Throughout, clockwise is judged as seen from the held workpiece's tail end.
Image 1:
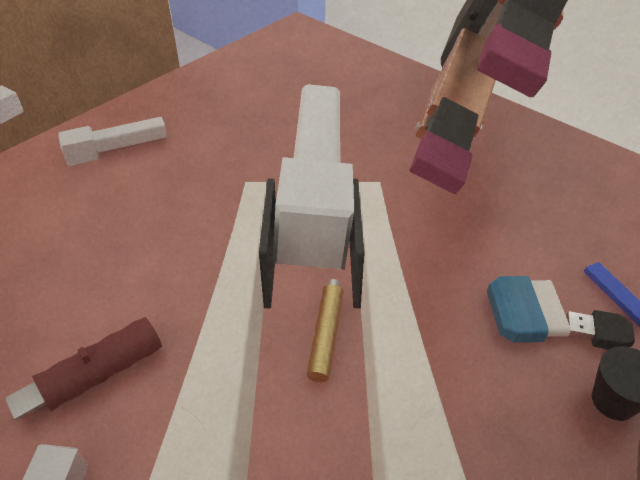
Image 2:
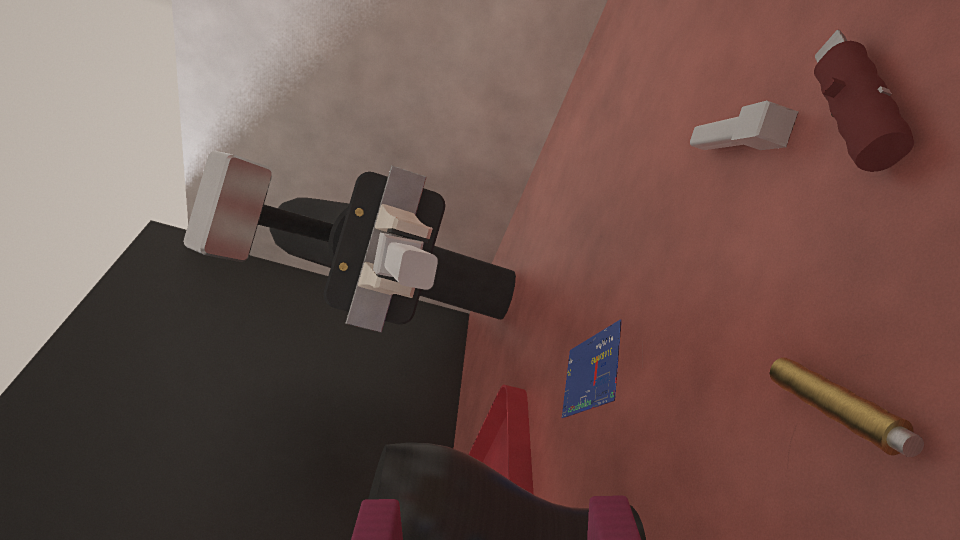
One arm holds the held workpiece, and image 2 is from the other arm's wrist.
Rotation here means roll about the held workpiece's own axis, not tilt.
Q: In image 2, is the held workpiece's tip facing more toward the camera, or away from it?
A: Toward

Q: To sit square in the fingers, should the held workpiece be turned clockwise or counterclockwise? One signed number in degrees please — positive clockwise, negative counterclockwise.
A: -5
